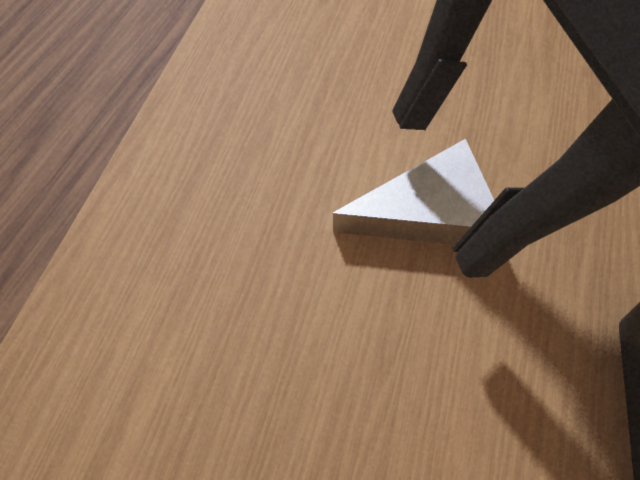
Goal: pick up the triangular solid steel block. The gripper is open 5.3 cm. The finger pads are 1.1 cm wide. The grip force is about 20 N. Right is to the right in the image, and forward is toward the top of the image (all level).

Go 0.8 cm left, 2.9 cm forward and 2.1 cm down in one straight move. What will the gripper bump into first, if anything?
The triangular solid steel block
